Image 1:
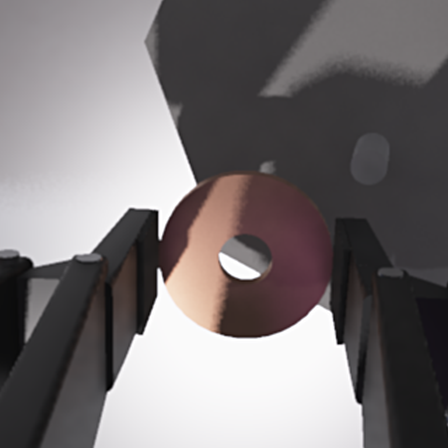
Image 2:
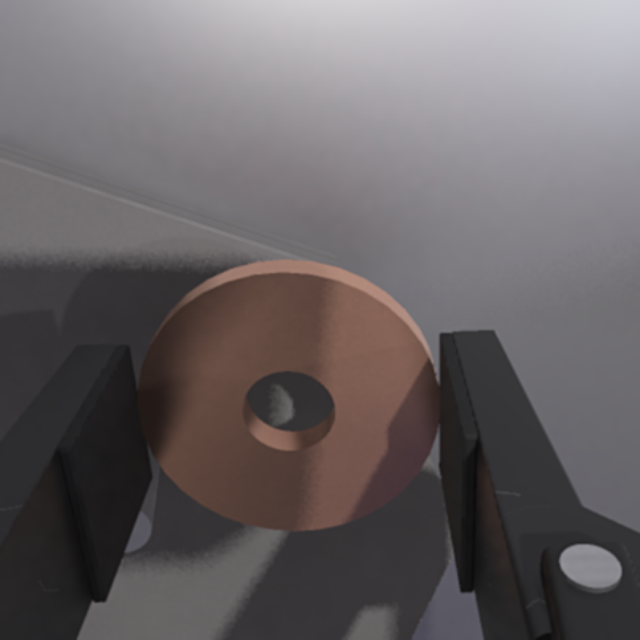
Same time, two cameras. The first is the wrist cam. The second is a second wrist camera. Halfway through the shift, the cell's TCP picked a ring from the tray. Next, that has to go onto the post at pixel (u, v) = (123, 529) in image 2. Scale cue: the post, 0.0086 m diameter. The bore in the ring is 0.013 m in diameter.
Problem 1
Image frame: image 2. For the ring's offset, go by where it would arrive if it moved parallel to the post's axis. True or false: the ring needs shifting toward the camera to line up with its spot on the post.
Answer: False

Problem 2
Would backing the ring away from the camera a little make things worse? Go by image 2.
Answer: No

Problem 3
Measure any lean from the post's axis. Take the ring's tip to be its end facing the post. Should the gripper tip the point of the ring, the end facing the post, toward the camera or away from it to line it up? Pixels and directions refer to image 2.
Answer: Away from it

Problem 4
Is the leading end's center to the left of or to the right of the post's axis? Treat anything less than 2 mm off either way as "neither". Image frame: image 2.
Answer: Right

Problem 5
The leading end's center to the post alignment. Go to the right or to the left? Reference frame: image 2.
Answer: Left

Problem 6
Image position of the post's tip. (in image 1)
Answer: (368, 167)

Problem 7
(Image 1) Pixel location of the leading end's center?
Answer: (246, 253)

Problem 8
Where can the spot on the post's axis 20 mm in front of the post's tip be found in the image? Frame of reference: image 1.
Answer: (363, 192)

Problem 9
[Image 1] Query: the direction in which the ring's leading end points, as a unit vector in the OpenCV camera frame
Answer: [0.03, -0.29, 0.96]

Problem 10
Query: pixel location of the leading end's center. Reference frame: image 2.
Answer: (291, 394)

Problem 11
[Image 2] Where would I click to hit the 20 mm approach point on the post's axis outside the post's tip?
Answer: (104, 624)

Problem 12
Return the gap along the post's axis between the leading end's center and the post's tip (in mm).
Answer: 5.2 mm

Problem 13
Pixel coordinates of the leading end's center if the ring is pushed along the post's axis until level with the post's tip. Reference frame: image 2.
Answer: (288, 378)

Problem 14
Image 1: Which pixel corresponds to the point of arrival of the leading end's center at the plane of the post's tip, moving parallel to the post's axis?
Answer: (250, 245)

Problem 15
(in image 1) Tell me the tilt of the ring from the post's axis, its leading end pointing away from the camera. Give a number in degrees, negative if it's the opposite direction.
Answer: 6

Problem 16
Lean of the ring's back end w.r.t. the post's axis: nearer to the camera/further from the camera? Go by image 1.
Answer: Nearer

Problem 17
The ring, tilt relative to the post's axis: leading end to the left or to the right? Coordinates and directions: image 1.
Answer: Left

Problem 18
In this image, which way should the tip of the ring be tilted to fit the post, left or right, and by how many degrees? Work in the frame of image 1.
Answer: Right, 8 degrees
